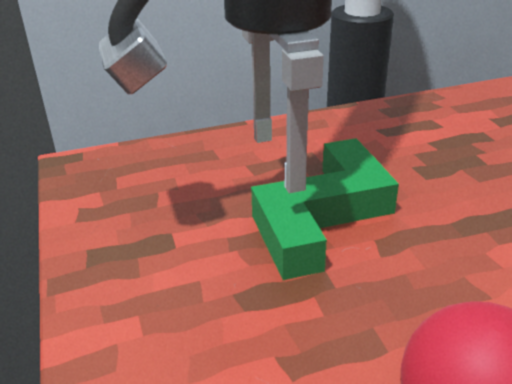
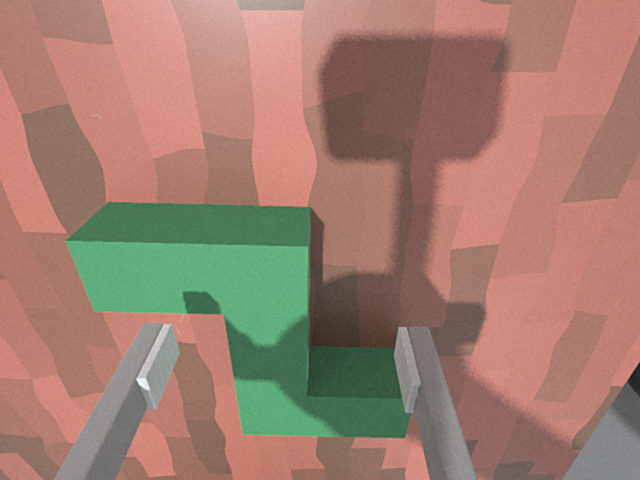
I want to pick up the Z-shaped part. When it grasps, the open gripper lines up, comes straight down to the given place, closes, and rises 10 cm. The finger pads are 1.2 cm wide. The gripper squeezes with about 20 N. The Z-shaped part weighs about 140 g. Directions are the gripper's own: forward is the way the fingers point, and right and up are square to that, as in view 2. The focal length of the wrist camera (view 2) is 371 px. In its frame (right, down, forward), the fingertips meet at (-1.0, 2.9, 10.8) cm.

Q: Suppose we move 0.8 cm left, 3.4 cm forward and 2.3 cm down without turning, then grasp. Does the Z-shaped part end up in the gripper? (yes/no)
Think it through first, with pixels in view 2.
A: Open fingertips: (195, 314) and (354, 317)
Their height above the table: 1.4 cm
Way in: clear.
The fingers overlap it by 1.3 cm from their tips.
Width at the pads: 2.9 cm
Once gripped, the pads press on it head-on.
Weight: about 140 g
Center of mass: (272, 332), 1.0 cm horizontally from the middle of where it's gripped
The pads can hold that.
Answer: yes
